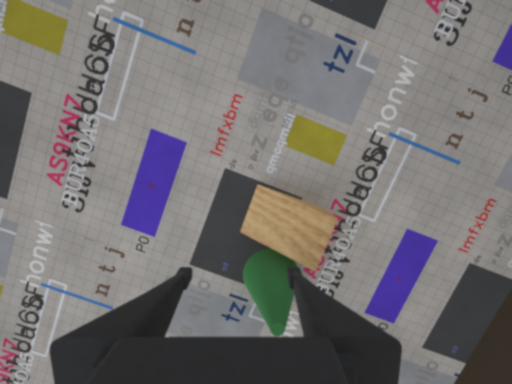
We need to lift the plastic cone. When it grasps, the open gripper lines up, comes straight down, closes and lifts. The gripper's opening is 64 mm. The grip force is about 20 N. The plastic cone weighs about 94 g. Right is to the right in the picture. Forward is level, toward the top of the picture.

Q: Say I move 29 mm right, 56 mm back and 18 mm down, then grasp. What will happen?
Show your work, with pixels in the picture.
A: Open fingertips: [238, 327] and [319, 326]
Their height above the table: 81 mm
Way in: clear.
The fingers overlap it by 4 mm from their tips.
Width at the pads: 12 mm
Once gripped, the pads press on it about 15° from head-on.
Weight: about 94 g
Center of mass: [272, 287], 1 mm horizontally from the middle of where it's gripped
The pads can hold that.
Answer: It's held firmly, and lifts cleanly.

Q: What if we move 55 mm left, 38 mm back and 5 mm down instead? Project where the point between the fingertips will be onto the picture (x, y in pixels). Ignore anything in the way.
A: [164, 318]

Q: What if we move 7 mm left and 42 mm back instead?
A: [230, 328]

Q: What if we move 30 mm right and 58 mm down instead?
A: [276, 241]

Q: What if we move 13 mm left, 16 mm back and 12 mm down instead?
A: [223, 284]
